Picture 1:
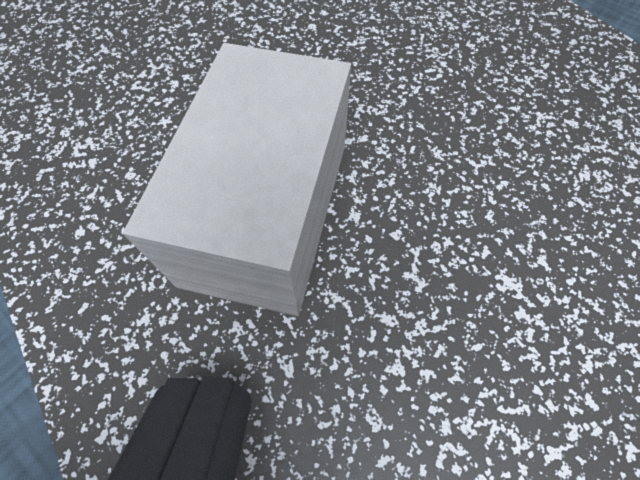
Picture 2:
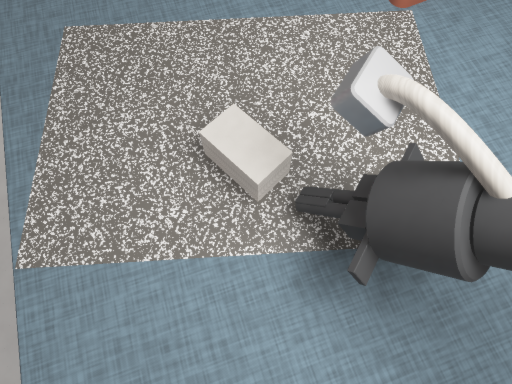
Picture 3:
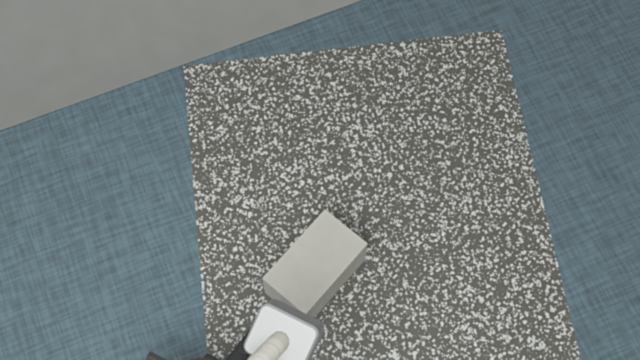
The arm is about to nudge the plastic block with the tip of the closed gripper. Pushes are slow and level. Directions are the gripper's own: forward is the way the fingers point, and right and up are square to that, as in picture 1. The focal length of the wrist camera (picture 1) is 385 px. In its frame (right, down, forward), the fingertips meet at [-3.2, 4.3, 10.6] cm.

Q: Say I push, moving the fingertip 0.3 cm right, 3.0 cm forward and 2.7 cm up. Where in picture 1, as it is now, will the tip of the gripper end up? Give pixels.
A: [228, 262]

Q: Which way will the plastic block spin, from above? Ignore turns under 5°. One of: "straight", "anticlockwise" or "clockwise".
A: straight

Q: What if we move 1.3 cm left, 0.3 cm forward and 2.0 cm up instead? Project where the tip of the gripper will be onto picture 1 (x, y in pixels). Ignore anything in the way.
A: [146, 331]
